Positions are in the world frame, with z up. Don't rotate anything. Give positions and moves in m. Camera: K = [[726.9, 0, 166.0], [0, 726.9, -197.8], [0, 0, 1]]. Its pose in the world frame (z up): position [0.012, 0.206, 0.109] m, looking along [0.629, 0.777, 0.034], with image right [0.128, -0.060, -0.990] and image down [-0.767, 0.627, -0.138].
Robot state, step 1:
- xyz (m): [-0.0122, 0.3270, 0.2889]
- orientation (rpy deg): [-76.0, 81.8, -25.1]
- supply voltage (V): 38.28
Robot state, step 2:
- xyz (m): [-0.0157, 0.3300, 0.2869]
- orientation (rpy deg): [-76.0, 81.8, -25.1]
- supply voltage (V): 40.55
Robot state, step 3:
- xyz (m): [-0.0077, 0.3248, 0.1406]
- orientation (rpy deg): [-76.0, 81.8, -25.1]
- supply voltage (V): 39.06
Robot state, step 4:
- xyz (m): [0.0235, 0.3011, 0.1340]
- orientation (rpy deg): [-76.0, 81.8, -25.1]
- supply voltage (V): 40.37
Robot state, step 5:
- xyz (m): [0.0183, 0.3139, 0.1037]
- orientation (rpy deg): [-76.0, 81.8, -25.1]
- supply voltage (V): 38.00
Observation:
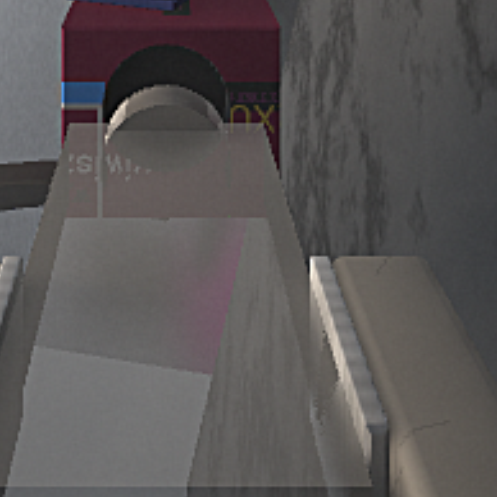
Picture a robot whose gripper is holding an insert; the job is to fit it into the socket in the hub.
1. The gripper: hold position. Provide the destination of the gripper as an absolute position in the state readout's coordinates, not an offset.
[0.0183, 0.3139, 0.1037]
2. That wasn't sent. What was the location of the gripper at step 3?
[-0.0077, 0.3248, 0.1406]
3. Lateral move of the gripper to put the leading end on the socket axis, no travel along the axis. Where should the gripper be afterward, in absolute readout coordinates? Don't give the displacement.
[0.0183, 0.3139, 0.1037]
